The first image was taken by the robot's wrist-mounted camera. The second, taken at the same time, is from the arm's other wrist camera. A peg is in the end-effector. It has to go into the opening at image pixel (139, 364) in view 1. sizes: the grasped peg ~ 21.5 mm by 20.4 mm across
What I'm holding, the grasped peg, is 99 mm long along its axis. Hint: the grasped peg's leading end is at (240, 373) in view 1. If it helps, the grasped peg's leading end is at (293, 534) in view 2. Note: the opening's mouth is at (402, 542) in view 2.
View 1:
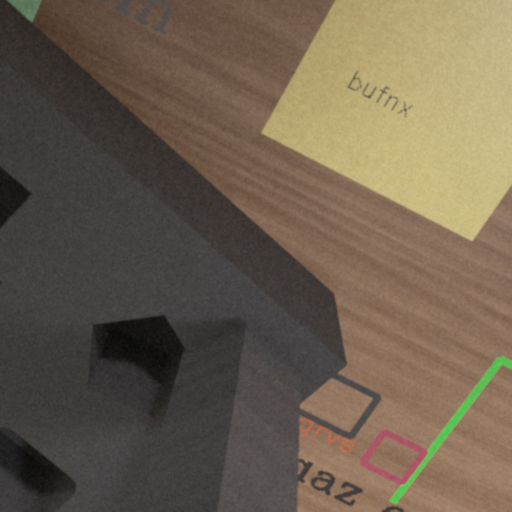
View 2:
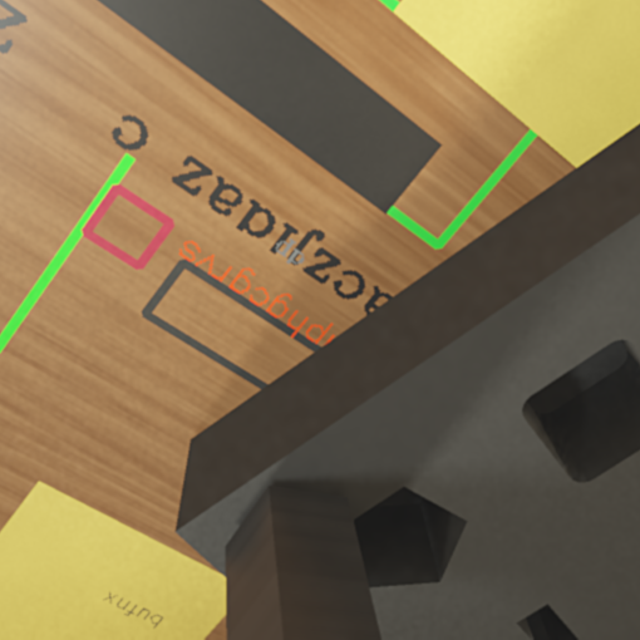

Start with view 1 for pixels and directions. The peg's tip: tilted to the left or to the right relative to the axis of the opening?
Right
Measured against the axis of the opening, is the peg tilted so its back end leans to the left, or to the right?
Left
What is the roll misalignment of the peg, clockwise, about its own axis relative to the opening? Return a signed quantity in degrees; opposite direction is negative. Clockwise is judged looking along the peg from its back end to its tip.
-19
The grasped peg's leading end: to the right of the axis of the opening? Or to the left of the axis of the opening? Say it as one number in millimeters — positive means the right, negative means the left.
18.7
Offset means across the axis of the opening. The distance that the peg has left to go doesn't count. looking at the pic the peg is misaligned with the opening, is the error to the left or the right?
to the right
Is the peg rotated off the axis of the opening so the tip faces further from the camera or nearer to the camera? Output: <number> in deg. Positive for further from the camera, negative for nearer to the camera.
-3
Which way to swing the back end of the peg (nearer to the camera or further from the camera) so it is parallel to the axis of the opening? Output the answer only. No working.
Nearer
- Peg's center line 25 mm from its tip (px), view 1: (225, 471)
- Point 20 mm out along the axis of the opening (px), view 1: (119, 432)
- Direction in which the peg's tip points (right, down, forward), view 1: [0.16, -0.33, 0.93]
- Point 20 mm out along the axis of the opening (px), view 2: (421, 631)
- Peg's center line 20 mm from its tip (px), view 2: (305, 621)
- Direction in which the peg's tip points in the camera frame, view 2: [-0.17, -0.37, 0.91]
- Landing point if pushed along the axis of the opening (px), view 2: (293, 531)
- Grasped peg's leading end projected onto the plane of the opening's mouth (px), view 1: (240, 370)
